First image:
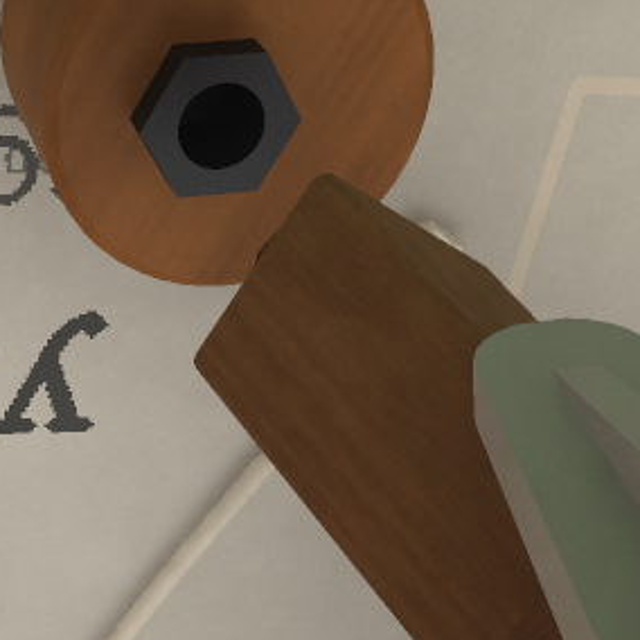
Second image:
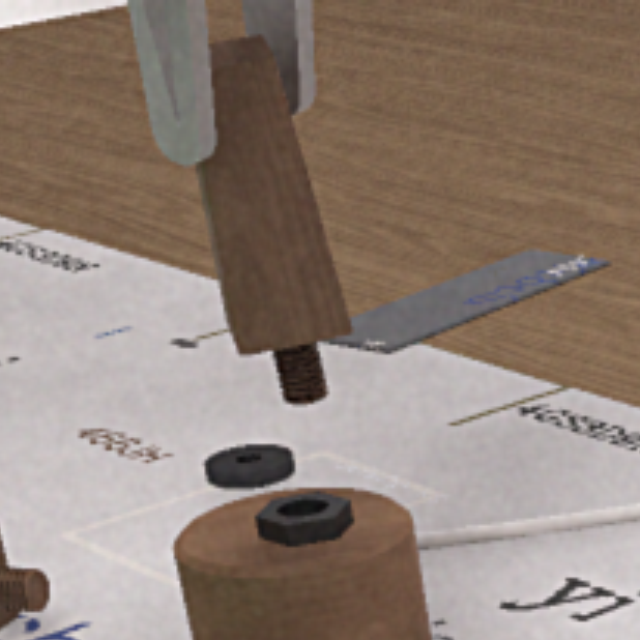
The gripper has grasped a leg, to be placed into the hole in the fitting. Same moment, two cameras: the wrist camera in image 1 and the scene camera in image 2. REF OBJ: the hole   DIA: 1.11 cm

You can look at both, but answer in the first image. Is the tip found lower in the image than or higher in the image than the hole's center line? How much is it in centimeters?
Lower, 0.79 cm

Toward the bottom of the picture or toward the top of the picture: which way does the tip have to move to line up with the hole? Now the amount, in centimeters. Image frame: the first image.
Up, 0.79 cm

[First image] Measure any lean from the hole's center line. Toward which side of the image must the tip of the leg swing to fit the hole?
Left

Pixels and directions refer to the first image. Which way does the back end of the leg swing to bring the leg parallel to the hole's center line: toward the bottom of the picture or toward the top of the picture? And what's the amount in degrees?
Down, 6°

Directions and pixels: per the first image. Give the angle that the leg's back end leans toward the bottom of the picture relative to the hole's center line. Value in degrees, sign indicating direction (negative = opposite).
-6
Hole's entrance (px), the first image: (221, 126)
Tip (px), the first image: (294, 264)
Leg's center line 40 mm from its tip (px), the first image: (443, 433)
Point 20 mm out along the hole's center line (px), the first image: (276, 194)
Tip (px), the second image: (306, 396)
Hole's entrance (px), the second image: (302, 507)
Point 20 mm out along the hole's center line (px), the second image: (286, 416)
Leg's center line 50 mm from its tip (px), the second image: (248, 158)
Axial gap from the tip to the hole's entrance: 2.17 cm
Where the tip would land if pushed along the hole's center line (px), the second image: (323, 494)
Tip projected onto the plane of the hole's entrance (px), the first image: (235, 185)

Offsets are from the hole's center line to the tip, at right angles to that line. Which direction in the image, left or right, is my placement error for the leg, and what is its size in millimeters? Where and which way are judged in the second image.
Right, 4.9 mm
